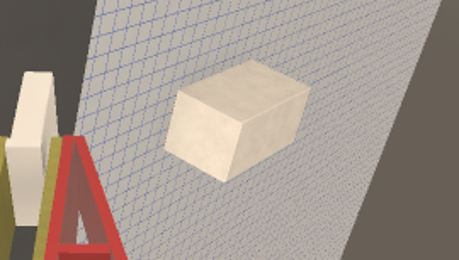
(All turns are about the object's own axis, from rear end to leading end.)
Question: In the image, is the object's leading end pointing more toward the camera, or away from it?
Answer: away

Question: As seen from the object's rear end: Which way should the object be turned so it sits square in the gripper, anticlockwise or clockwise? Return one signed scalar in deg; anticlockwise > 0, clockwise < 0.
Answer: 0
